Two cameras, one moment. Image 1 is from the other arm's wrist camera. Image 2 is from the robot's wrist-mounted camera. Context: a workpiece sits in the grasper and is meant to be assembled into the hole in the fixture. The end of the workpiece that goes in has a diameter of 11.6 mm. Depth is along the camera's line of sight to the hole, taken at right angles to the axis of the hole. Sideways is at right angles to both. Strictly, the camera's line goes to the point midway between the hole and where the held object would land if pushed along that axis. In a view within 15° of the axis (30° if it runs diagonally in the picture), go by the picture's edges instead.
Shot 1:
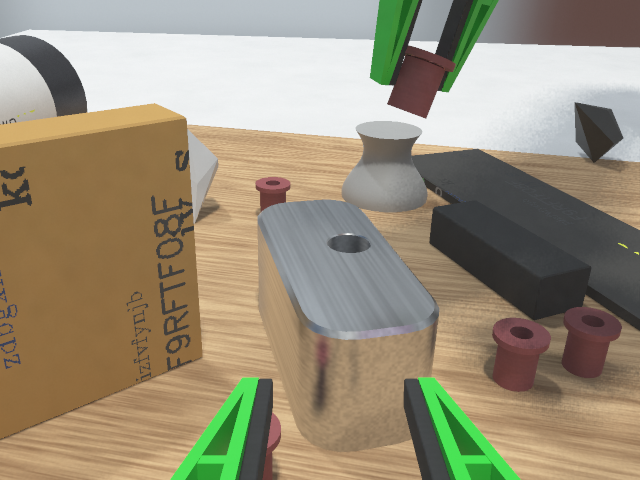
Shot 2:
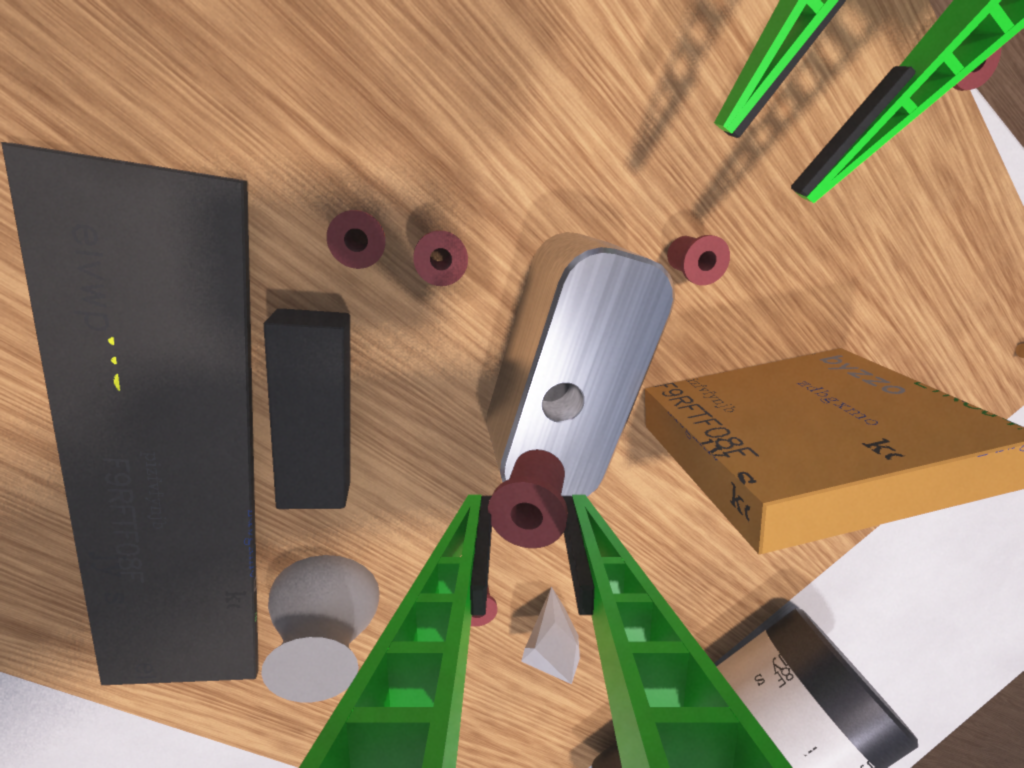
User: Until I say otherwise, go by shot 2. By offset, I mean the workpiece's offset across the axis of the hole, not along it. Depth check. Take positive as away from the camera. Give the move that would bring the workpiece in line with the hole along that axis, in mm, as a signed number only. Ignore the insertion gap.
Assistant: +8.5

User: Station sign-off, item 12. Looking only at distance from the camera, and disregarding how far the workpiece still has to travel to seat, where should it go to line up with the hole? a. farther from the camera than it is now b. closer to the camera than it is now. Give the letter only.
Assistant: a

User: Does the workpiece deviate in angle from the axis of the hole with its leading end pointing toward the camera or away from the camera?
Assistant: Away

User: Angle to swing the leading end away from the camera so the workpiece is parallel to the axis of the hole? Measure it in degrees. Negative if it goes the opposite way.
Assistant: -10

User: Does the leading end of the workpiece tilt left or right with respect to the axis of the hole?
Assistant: Right

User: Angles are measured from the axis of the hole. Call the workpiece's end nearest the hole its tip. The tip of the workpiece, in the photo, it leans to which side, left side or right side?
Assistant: right

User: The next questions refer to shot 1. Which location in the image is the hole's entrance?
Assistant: [348, 242]

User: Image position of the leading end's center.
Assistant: [406, 111]

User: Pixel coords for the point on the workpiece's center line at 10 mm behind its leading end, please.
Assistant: [420, 76]

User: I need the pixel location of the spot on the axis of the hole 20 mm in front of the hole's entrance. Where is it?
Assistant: [352, 178]

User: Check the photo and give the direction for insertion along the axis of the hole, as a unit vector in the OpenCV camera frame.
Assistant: [-0.02, 0.90, 0.43]

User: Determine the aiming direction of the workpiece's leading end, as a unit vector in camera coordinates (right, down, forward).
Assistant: [-0.34, 0.91, 0.23]

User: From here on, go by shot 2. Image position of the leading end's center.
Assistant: [539, 471]

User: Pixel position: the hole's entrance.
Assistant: [563, 402]

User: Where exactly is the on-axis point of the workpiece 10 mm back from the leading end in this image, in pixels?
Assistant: [531, 498]

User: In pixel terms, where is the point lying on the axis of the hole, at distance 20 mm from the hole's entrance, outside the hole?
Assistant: [583, 435]

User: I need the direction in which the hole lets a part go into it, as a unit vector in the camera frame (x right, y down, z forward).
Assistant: [-0.18, -0.39, 0.90]

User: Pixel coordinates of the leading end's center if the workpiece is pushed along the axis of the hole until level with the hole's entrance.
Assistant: [510, 401]

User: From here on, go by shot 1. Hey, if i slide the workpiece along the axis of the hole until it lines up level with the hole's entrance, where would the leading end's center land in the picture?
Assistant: [396, 234]
